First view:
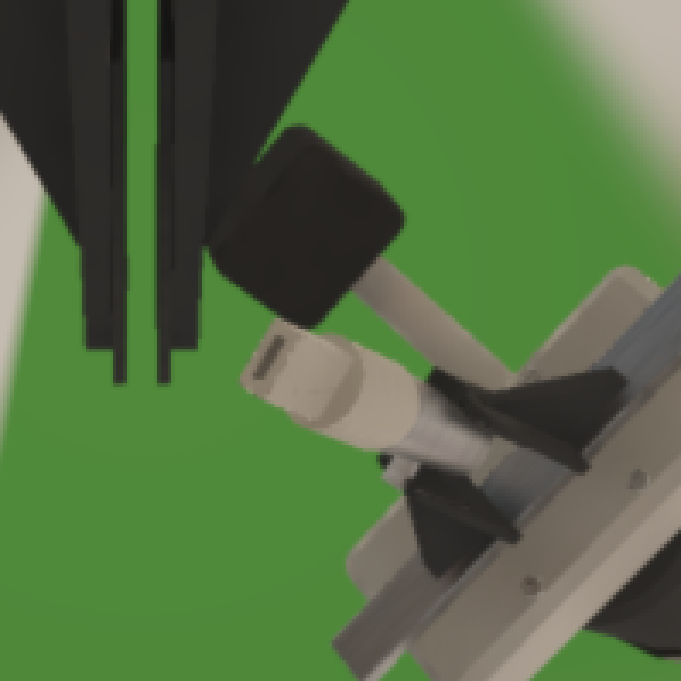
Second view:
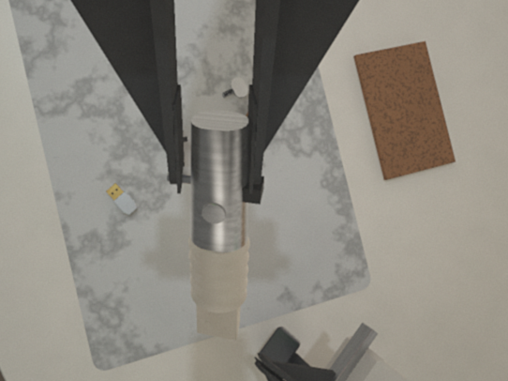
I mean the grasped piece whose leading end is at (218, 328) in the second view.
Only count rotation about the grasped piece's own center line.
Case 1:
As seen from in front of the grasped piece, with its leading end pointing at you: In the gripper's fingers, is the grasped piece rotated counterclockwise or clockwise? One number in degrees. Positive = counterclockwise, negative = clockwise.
13
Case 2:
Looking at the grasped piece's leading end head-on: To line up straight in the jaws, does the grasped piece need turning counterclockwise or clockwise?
clockwise
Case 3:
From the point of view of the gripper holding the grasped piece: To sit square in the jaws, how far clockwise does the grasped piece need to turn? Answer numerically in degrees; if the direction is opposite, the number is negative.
-13
